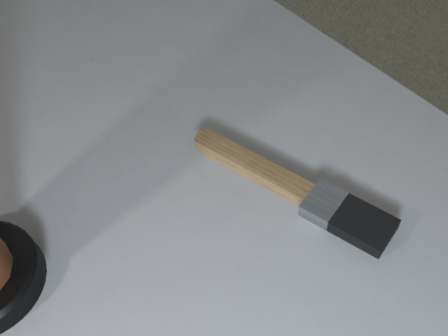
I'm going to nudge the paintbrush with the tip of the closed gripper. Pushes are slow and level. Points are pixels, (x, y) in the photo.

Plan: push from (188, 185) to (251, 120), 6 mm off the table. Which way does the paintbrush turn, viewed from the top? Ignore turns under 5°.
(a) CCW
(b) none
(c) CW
c
